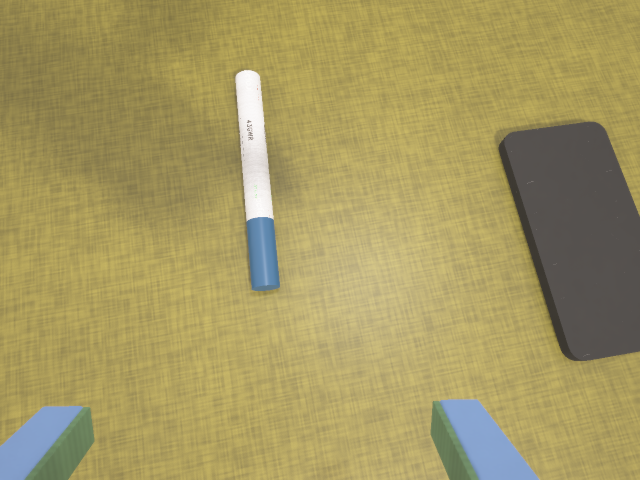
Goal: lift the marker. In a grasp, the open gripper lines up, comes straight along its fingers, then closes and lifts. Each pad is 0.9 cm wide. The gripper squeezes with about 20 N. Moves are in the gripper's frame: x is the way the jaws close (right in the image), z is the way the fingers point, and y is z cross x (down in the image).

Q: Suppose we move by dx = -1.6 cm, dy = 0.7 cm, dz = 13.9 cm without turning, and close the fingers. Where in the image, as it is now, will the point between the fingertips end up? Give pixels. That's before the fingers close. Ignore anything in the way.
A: [259, 272]

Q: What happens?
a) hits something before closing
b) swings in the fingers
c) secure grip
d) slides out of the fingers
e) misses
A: d

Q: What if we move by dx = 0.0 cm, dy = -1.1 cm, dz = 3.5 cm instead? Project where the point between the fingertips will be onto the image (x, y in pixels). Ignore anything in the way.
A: [273, 316]

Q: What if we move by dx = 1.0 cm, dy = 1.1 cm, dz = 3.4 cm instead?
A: [306, 382]

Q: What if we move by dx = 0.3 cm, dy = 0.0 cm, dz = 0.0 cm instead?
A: [274, 420]

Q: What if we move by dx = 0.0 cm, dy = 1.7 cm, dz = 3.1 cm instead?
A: [274, 407]

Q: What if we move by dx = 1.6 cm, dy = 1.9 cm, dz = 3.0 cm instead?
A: [325, 413]

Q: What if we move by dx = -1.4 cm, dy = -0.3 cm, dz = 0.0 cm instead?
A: [206, 411]

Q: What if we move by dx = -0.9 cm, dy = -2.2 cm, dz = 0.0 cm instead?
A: [222, 338]
